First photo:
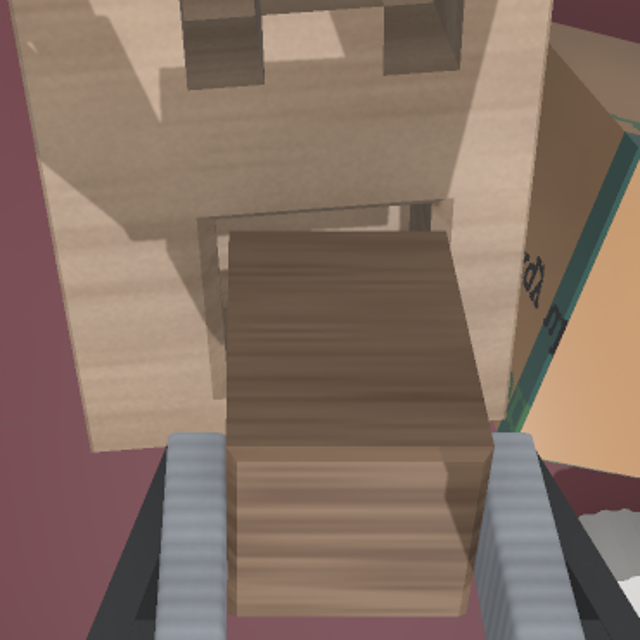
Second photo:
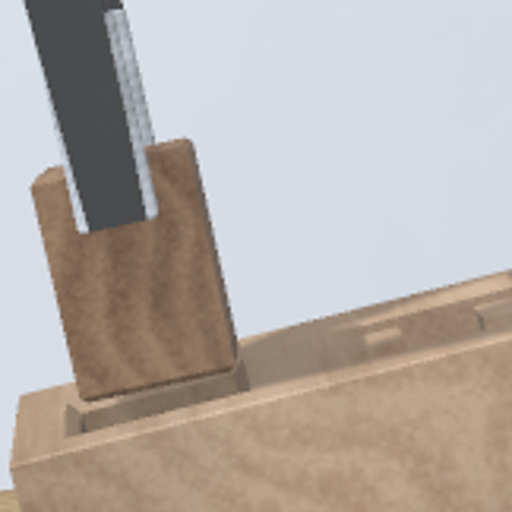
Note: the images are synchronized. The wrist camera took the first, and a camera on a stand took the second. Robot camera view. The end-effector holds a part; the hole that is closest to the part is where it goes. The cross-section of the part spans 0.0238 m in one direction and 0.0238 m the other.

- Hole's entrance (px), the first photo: [326, 304]
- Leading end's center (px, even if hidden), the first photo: [332, 308]
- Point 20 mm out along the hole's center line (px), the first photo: [348, 430]
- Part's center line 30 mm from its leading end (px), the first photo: [350, 509]
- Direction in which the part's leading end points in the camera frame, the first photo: [0.00, -0.59, 0.81]
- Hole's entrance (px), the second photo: [155, 396]
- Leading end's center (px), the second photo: [162, 377]
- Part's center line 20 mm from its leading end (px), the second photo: [133, 249]
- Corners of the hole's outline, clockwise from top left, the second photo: [78, 401], [230, 361], [237, 391], [77, 432]
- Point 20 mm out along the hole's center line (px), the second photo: [122, 270]
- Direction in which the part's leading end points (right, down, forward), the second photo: [0.22, 0.96, 0.20]
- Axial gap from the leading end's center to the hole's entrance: 2.7 mm
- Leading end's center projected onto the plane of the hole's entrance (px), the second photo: [166, 394]
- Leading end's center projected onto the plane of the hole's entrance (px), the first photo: [329, 293]
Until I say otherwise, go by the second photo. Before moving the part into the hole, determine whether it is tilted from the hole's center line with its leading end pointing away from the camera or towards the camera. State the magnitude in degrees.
Towards, 3 degrees
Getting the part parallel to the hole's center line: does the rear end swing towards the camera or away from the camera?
Towards
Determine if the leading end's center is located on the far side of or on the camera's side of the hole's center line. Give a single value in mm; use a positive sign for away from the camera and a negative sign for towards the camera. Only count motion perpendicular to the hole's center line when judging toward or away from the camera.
-0.4
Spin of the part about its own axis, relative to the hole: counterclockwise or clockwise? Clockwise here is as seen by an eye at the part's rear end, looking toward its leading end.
Clockwise
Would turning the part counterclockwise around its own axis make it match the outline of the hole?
Yes
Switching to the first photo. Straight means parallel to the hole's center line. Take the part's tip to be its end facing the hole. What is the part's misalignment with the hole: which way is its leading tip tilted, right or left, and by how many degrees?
Right, 3 degrees
